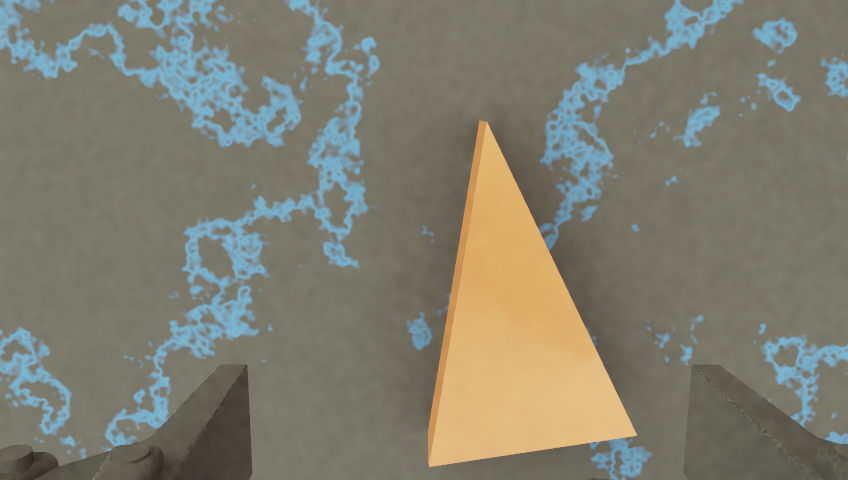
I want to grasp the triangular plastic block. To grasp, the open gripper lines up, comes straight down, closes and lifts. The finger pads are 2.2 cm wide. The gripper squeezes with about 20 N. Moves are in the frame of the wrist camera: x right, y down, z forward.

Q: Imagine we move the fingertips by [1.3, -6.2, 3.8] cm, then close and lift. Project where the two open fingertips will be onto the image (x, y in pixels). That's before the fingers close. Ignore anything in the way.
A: [342, 125] and [680, 126]

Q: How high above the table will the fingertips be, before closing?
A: 0.7 cm

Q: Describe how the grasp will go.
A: It's held firmly, and lifts cleanly.
